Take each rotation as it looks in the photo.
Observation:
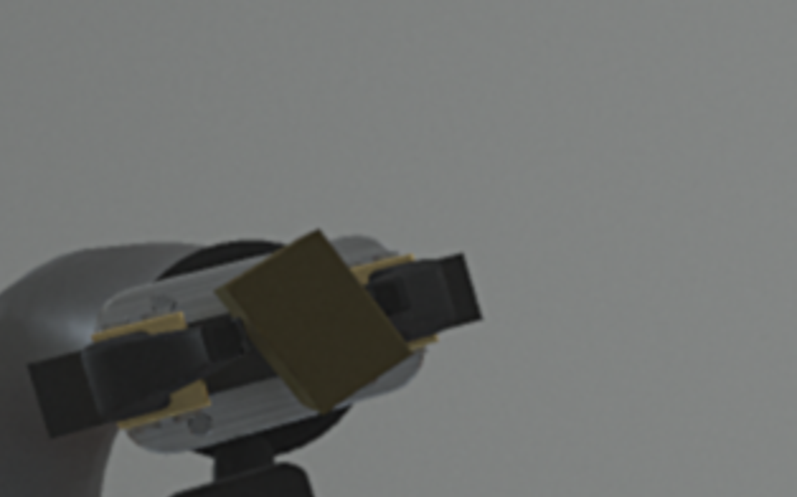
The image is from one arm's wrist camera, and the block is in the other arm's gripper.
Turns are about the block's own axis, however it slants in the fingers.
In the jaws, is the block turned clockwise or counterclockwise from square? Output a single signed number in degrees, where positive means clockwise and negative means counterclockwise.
-19
